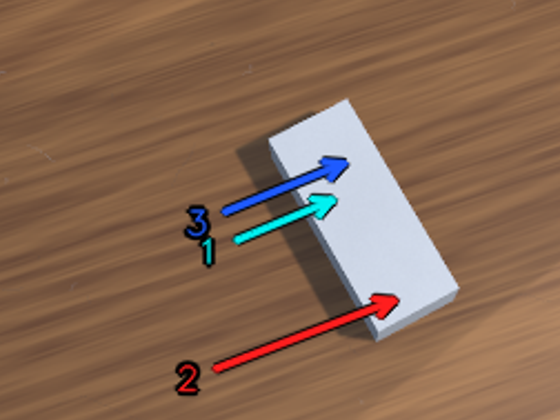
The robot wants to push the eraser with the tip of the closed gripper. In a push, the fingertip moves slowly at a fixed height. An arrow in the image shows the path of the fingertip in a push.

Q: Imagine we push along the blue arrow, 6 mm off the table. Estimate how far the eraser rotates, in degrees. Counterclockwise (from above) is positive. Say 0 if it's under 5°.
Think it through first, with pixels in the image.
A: The push goes from [225, 211] to [343, 163].
In the image, it goes mostly right.
The center of mass is at [361, 220].
The push's line passes above the center of mass.
Pushing right, above the center of mass, turns it clockwise.
Answer: -48
